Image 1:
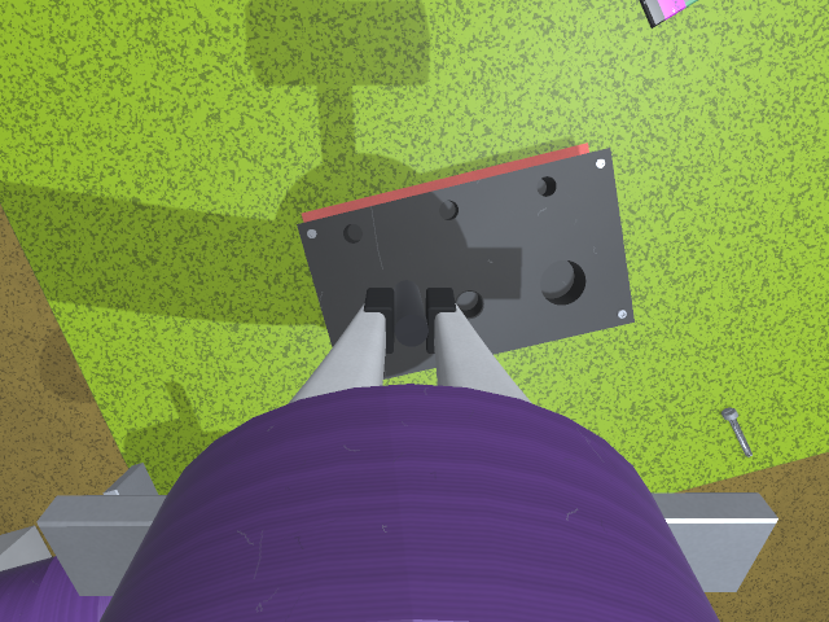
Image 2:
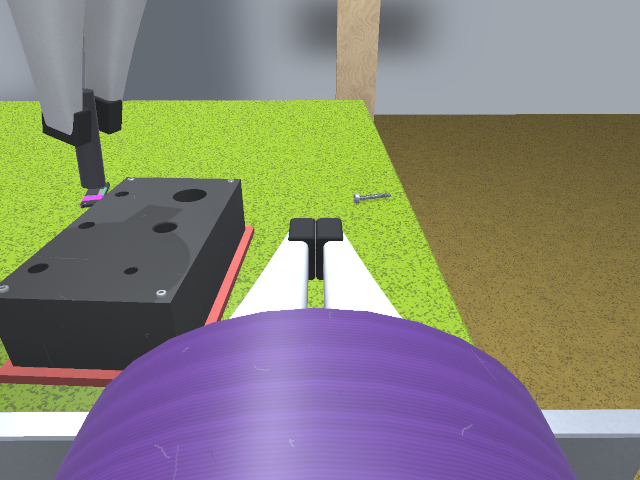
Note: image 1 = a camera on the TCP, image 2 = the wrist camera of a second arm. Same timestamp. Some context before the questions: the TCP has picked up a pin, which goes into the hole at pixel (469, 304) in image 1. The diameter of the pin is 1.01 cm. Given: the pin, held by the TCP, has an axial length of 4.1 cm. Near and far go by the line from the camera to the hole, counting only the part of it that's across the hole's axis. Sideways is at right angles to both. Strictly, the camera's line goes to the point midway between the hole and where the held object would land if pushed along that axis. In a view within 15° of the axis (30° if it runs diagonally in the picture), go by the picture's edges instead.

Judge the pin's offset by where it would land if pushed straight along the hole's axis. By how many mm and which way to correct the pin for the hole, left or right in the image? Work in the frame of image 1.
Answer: 28 mm right

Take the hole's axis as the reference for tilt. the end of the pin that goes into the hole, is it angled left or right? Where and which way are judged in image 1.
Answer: left

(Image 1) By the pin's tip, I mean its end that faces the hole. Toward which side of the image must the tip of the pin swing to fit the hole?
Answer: Right

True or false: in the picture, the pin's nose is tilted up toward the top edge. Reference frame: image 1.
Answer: True

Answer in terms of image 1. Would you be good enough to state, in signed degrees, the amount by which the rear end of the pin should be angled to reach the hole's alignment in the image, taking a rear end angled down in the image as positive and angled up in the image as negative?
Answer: -5°

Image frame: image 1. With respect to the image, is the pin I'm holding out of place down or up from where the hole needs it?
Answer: up

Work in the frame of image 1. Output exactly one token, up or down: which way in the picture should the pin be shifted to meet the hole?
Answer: down
